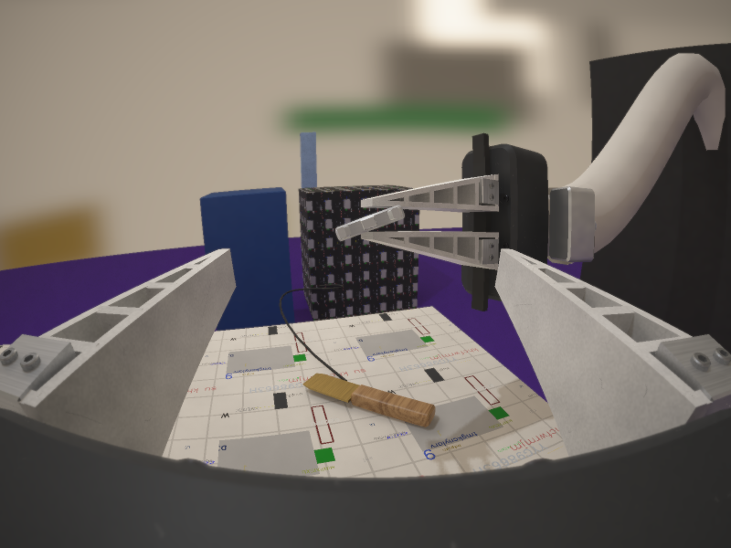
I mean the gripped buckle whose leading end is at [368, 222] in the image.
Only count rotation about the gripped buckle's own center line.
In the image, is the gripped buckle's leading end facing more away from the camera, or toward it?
toward
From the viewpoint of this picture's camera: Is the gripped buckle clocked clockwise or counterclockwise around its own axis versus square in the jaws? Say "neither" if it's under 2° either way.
counterclockwise
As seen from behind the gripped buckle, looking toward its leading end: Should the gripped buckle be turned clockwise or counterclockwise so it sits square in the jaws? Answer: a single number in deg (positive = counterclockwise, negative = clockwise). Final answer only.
20
